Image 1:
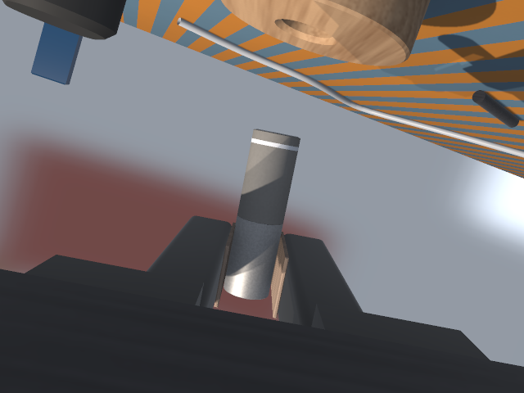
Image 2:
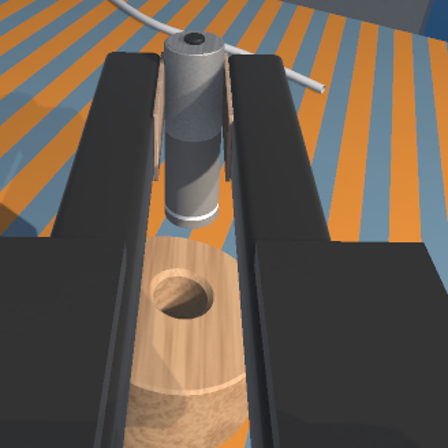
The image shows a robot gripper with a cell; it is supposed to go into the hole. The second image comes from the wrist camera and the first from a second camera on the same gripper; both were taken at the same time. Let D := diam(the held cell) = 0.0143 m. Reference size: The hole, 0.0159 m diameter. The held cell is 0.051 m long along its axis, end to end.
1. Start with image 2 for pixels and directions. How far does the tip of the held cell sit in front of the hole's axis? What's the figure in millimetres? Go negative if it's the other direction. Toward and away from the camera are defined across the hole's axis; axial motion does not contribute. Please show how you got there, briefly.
Image 2: leading end at [191, 212], hole at [181, 292]
Image 1: leading end at [277, 132], hole at [305, 32]
Let g be the gap along the axis, d the offset away from image 2's camera, and s the offset to the right in image 2
s ≈ -1.5 mm
In image 2 it looks 20.3 mm out along the axis: 0.71 g + 0.71 d = 20.3
In image 1 it looks 29.1 mm out along the axis: 0.97 g + 0.22 d - 0.03 s = 29.1
Solving: g = 30.4 mm, d = -1.8 mm
Answer: 1.8
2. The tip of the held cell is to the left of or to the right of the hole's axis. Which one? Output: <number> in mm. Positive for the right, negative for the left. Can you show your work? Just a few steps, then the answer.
Leading end at [191, 212], hole at [181, 292]
Gap along the axis ≈ 30.2 mm
Pushed straight in, it lands at [175, 295]
Its miss has a component of 5.2 px to the left
Scale that way ≈ 3.48 px/mm
Offset = 5.2 / 3.48 = 1.5 mm
Answer: -1.5
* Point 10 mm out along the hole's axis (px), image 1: [294, 65]
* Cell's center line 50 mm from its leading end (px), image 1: [245, 291]
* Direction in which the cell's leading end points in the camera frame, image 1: [0.19, -0.97, -0.13]
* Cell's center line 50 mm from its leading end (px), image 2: [194, 41]
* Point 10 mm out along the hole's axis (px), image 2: [186, 266]
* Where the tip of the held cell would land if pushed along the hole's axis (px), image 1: [311, 33]
